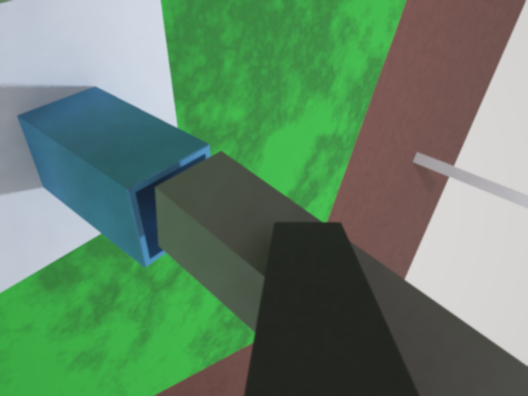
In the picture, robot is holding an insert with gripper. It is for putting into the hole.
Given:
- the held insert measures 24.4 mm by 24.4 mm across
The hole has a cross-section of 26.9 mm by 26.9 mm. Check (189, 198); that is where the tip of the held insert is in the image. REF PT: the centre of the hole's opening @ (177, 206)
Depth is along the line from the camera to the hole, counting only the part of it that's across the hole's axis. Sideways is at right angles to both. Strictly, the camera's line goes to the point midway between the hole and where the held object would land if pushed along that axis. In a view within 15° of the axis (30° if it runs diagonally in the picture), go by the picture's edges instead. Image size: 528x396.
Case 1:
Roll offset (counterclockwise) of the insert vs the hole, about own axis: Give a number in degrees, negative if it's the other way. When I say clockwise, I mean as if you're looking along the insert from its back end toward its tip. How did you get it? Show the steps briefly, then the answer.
Across its tip, its midline runs from (156, 218) to (219, 180)
Matched to the hole, that would run from (156, 218) to (219, 180)
So it's rolled about 0°
=> 0

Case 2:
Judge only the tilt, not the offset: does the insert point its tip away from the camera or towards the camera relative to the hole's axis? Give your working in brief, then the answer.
If it were straight, the insert would be seen about 51° from end-on
It's seen about 58° from end-on
Its back end leans 58 - 51 = 7° away from the camera, so its tip points towards the camera
=> Towards

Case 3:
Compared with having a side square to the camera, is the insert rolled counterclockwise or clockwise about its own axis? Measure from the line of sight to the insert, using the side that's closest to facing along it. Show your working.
Across its tip, its midline runs from (156, 218) to (219, 180)
Square to the camera, that would run from (163, 230) to (215, 167)
So it's rolled about 34° clockwise
=> Clockwise

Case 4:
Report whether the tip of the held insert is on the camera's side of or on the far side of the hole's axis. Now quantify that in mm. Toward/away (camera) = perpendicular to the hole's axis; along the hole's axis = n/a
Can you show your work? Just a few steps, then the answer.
Tip at (189, 198), hole at (177, 206)
Gap along the axis ≈ 7.2 mm
Pushed straight in, it lands at (173, 189)
Its miss has a component of 12.6 px towards the camera
Scale that way ≈ 2.12 px/mm
Offset = 12.6 / 2.12 = 5.9 mm
=> Camera's side, 5.9 mm

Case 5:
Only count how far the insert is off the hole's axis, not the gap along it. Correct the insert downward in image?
Yes

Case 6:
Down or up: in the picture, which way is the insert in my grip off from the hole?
up

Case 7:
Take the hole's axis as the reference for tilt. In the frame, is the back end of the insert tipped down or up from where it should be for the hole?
down

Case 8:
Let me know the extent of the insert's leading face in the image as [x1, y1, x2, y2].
[154, 150, 221, 245]

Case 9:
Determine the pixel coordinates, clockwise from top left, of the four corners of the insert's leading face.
(154, 187), (221, 150), (217, 207), (158, 245)

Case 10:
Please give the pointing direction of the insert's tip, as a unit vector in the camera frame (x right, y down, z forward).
[-0.73, -0.53, 0.42]

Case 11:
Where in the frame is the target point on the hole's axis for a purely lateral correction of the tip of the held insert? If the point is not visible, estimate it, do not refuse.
(192, 216)

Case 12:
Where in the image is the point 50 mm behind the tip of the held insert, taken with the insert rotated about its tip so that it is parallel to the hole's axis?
(326, 282)

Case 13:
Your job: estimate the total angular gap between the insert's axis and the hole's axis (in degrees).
9°
